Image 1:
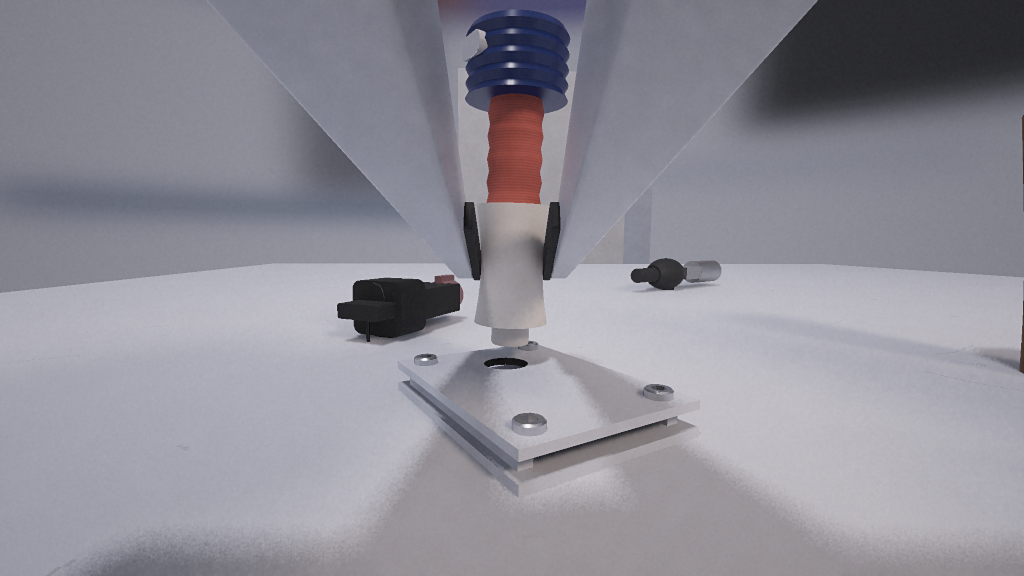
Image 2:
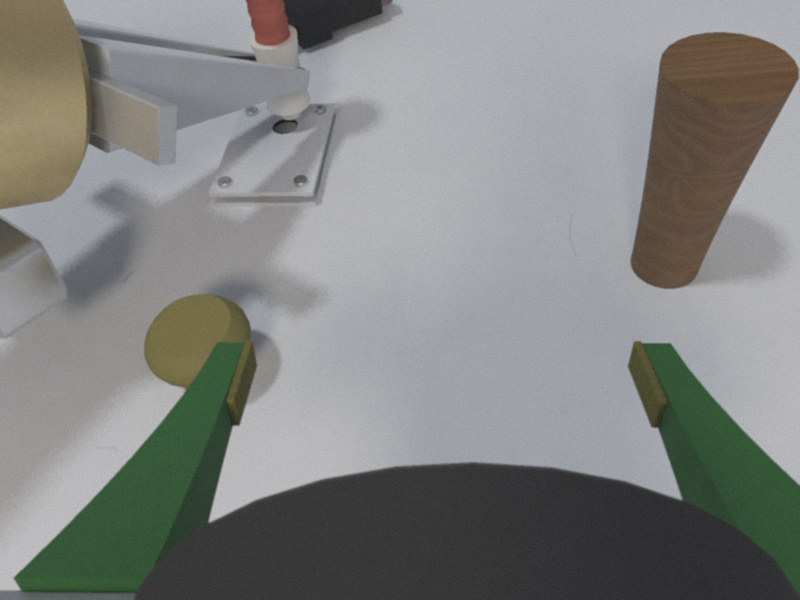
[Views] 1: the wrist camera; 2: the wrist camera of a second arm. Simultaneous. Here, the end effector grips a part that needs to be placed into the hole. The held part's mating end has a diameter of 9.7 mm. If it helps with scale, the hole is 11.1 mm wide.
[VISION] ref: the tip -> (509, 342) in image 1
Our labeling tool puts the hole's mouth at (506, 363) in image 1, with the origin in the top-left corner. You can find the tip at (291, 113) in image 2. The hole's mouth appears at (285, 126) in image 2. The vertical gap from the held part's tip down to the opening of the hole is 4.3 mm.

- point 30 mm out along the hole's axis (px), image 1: (506, 243)
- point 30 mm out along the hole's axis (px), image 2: (268, 62)
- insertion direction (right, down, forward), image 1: [0.00, 0.99, 0.10]
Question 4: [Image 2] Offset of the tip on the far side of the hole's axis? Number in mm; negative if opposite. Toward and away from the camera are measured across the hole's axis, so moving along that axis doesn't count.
2
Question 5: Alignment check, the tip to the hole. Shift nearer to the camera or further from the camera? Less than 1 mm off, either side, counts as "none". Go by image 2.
nearer
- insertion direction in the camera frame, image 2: [0.09, 0.63, 0.77]
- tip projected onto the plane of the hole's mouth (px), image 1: (509, 359)
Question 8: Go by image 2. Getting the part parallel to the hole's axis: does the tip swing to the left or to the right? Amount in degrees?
0 degrees
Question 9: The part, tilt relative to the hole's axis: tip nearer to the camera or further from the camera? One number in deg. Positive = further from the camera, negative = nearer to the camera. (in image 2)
1
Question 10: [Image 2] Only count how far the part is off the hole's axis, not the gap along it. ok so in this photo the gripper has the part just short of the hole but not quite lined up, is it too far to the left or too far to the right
too far to the right
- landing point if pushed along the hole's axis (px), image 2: (293, 121)
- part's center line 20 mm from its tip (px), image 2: (281, 71)
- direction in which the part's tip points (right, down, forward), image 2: [0.07, 0.62, 0.78]
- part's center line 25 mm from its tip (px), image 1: (512, 245)
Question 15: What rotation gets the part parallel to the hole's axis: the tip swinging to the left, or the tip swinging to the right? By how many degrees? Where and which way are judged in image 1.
1 degree right
